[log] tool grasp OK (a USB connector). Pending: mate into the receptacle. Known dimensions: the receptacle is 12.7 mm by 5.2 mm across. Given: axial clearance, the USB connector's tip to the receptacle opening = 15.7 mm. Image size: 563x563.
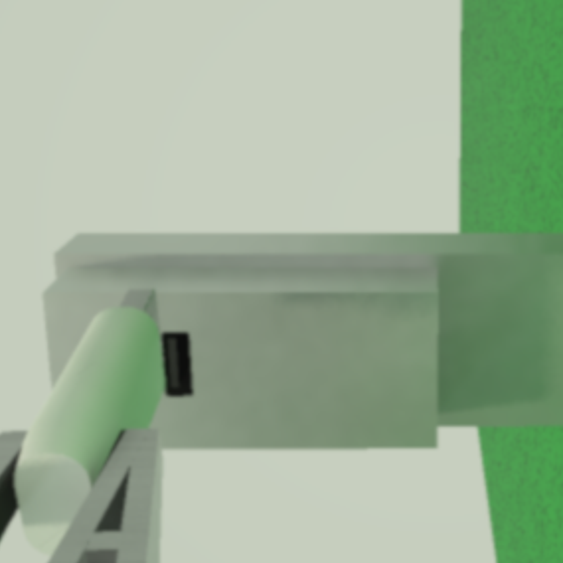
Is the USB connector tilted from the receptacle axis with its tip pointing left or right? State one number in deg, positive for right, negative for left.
-1.2
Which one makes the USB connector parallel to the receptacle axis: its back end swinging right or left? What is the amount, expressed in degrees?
Left, 1.2°
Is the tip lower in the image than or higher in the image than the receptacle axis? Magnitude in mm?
Higher, 14.2 mm
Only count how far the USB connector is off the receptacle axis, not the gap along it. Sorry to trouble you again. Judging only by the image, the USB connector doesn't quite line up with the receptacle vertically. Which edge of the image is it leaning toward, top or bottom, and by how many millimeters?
Top, 14.2 mm
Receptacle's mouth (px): [177, 364]
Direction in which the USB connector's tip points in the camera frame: [-0.04, -0.38, 0.93]
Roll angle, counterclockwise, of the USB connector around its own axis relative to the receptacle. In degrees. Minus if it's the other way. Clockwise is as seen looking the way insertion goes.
+1.1
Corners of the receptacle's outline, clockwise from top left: [160, 332], [189, 332], [193, 396], [165, 396]
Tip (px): [145, 321]
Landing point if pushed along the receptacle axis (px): [167, 291]
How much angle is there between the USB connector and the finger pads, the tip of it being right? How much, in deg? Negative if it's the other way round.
-1.1
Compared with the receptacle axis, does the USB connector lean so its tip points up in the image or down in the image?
Up
